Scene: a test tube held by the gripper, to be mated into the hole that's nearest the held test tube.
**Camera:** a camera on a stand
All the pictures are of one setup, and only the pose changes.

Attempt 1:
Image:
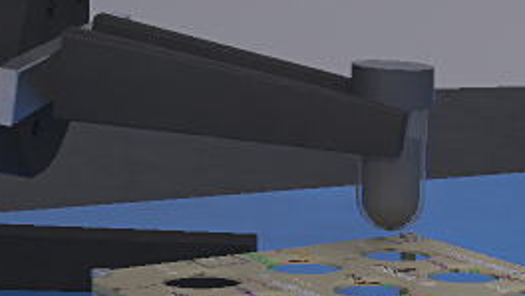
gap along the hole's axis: 0.0079 m

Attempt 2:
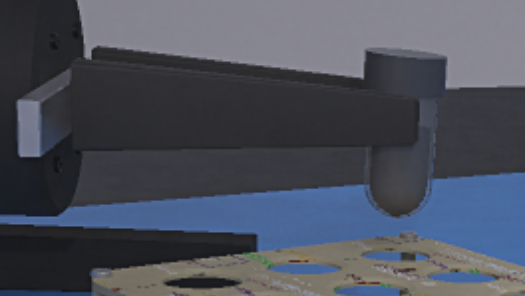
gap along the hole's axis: 0.0114 m

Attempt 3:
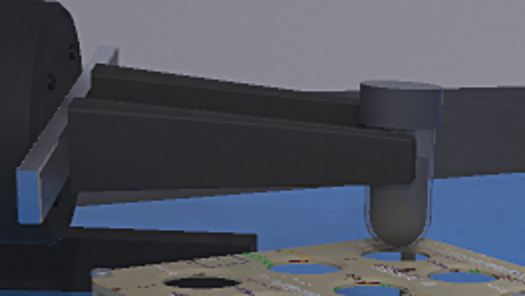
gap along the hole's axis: 0.0011 m

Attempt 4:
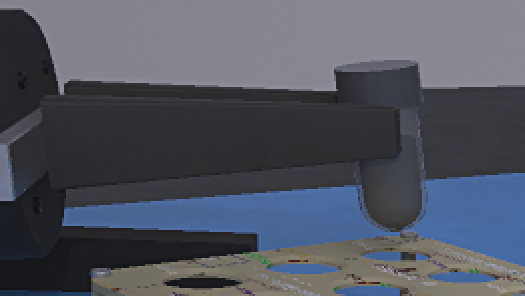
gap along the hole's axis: 0.0086 m

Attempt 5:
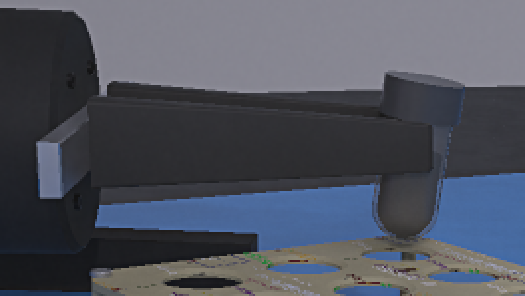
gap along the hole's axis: 0.0036 m
